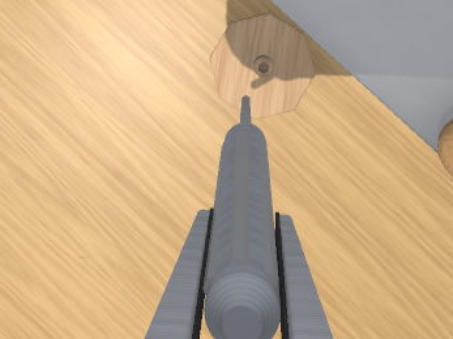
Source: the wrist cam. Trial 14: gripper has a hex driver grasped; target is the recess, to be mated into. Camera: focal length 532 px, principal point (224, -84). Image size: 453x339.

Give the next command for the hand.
Turn the hex driver 7° clockwise, as seen from its tail end. Move the hex driver 6 mm right and 9 mm up in the image. Then slide it straight in.
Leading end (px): (245, 99)
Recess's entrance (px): (263, 67)
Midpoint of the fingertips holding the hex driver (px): (244, 222)
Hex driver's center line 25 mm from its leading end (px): (245, 125)
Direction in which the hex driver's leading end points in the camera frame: [0.05, 0.04, 1.00]
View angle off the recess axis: 13°
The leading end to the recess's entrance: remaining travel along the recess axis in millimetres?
Unclear when looking along the axis: roughly 0 to 17 mm. A look from the side would settle it.
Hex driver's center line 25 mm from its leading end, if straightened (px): (245, 125)
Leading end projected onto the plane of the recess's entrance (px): (246, 94)
